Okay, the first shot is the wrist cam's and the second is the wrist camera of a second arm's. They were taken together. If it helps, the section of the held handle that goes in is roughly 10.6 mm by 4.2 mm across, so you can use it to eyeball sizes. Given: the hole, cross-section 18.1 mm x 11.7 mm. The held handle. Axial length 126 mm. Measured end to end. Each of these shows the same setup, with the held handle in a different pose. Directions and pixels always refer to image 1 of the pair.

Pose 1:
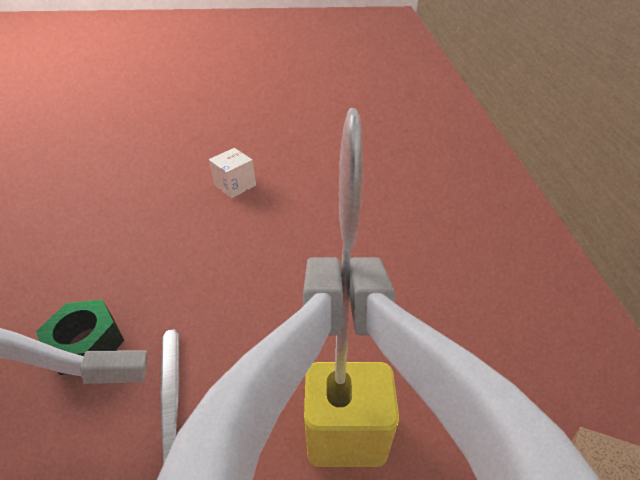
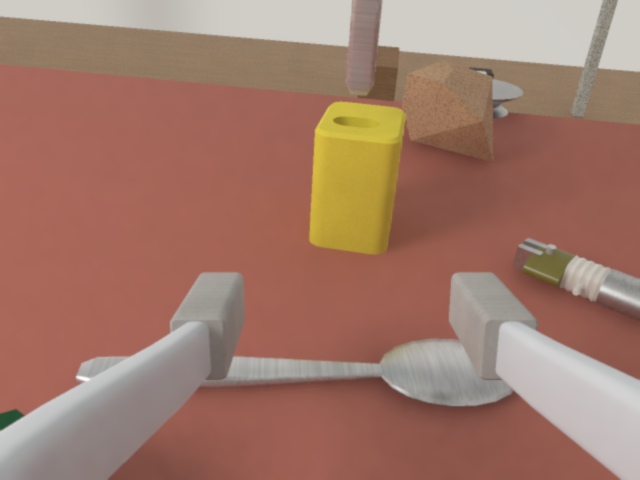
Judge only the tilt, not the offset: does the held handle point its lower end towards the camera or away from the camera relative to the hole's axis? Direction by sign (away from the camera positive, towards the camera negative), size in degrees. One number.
0.0
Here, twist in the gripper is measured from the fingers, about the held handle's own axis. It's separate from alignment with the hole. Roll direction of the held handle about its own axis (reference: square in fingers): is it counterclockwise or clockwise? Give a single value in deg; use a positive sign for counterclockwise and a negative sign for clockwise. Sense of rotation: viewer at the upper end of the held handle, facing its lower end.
0.0
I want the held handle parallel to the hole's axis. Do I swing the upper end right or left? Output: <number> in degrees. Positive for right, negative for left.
0.0
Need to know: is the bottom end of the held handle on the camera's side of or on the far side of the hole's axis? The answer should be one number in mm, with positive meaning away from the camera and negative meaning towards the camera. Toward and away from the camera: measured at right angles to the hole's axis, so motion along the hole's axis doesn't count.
0
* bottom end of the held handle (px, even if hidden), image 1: (339, 376)
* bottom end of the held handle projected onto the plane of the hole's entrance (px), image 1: (339, 388)
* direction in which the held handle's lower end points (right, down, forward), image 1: [0.00, 0.73, 0.69]
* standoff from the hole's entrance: 11 mm

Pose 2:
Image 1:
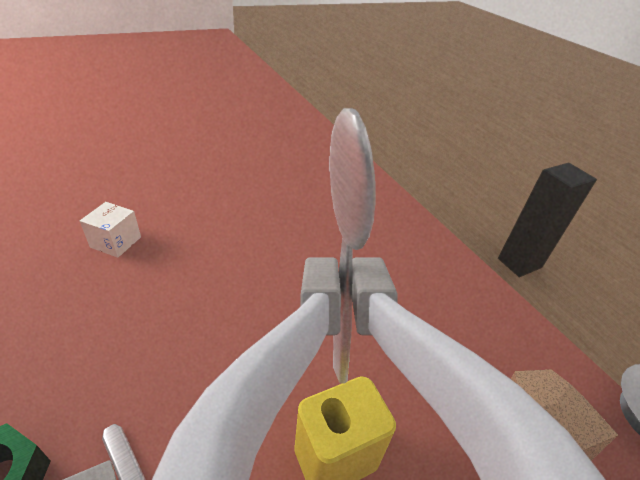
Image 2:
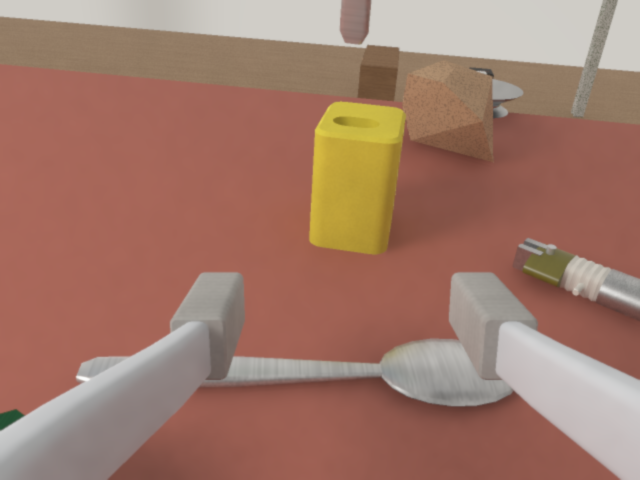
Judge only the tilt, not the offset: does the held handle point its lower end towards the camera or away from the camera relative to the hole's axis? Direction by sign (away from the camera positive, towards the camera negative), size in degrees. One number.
3.7
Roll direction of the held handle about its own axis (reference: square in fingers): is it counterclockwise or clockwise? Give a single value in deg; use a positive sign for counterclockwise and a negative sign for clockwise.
19.8
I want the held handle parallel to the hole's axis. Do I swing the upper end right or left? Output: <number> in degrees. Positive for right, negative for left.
4.3
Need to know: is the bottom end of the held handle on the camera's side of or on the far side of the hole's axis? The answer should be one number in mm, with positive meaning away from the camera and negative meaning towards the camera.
3
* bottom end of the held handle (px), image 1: (340, 376)
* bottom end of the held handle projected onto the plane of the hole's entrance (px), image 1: (333, 407)
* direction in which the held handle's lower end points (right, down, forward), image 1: [0.00, 0.73, 0.69]
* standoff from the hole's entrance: 29 mm

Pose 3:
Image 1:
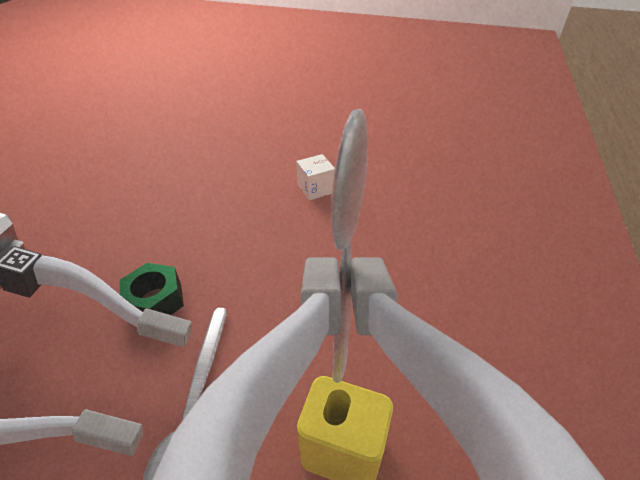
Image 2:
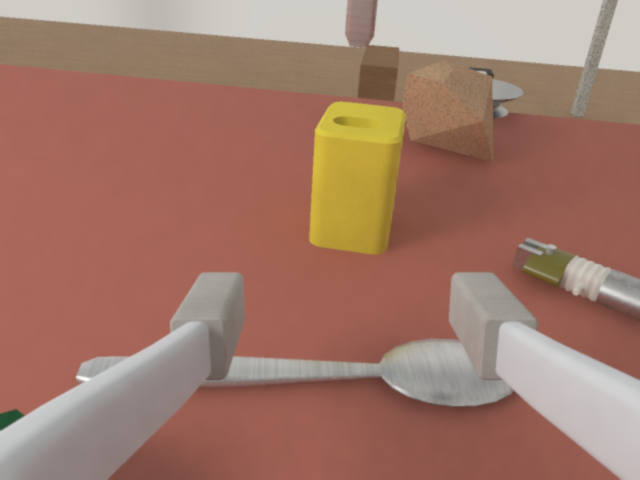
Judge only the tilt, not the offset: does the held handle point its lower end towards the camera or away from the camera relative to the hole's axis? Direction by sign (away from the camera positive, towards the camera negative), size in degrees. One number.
0.2
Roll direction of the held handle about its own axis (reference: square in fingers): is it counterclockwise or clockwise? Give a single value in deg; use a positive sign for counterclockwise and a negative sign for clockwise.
-18.7
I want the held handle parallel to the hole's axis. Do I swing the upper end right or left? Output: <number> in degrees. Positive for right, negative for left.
-0.1
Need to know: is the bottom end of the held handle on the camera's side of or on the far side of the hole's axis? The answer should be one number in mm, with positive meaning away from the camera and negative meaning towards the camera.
2
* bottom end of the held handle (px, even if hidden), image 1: (339, 376)
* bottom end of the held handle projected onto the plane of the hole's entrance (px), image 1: (337, 403)
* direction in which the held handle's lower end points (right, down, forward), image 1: [0.00, 0.72, 0.69]
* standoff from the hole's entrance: 28 mm
